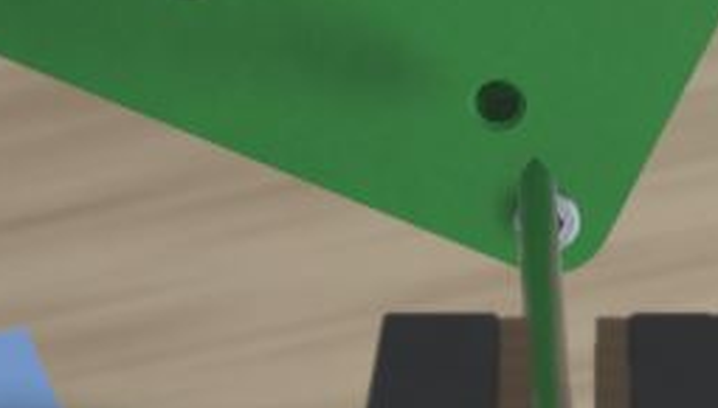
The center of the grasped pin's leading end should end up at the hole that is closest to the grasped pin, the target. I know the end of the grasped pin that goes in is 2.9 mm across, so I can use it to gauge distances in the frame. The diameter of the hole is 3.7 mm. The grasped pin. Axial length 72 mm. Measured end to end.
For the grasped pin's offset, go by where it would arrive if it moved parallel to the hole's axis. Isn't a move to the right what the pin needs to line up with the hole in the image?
No
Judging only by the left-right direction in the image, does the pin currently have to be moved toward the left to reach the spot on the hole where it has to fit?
Yes
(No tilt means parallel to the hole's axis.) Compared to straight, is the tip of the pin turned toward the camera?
Yes
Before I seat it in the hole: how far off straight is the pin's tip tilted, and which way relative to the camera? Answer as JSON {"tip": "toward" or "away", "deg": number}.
{"tip": "toward", "deg": 2}
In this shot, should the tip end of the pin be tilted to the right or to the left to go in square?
It should be tilted to the right.
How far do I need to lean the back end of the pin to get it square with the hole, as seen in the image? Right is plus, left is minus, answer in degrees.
-2°
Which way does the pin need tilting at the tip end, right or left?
Right
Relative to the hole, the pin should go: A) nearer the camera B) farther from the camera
A
